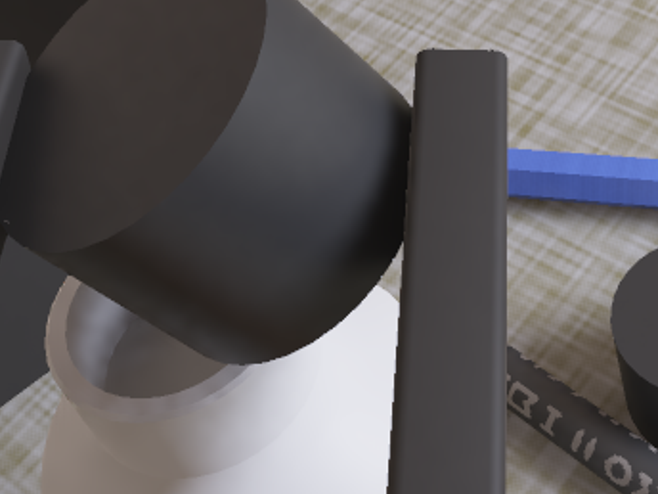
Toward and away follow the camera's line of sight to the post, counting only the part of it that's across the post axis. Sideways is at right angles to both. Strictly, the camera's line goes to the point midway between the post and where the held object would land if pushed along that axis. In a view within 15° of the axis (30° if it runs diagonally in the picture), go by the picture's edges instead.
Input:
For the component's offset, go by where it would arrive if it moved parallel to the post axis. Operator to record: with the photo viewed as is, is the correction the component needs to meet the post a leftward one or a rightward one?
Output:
Leftward
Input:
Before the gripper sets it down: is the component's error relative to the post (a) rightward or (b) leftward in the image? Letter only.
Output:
a
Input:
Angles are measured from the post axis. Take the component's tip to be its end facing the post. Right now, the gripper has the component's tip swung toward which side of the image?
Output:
Right
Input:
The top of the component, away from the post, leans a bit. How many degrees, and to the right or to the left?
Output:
21.7° to the left
